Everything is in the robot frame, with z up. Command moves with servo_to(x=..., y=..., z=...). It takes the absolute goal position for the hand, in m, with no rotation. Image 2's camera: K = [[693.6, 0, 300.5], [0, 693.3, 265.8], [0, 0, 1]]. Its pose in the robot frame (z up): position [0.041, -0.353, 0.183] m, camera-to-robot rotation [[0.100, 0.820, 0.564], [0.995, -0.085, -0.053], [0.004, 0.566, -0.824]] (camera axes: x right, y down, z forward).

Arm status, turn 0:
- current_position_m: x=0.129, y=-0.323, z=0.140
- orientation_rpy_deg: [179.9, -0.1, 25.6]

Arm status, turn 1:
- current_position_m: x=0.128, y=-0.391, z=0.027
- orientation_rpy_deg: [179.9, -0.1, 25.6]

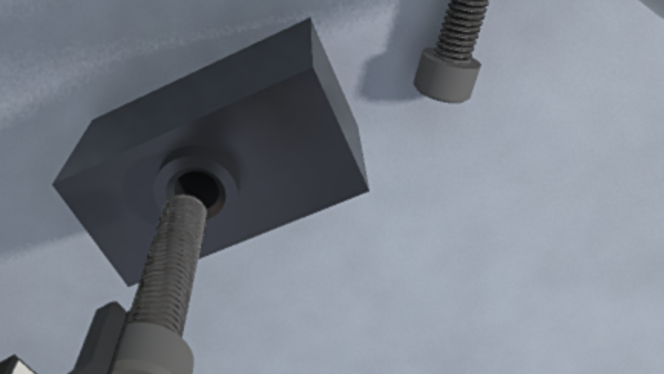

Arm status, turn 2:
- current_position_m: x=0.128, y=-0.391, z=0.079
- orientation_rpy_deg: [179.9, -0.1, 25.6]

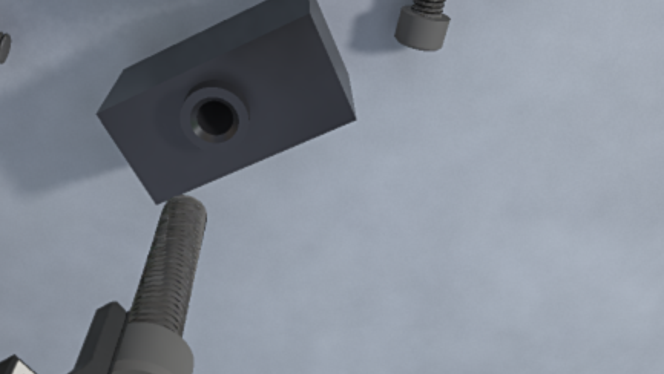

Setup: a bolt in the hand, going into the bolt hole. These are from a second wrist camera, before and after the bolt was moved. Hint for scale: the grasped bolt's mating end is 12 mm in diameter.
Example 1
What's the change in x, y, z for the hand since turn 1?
x=0.000, y=0.000, z=0.052
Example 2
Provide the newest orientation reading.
[179.9, -0.1, 25.6]
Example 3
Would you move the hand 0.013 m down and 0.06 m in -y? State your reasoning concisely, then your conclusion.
Now at x=0.128, y=-0.391, z=0.079
Move by x=0.000, y=-0.060, z=-0.013
x: 0.128 + 0.000 = 0.128
y: -0.391 - 0.060 = -0.451
z: 0.079 - 0.013 = 0.066
So: servo_to(x=0.128, y=-0.451, z=0.066)
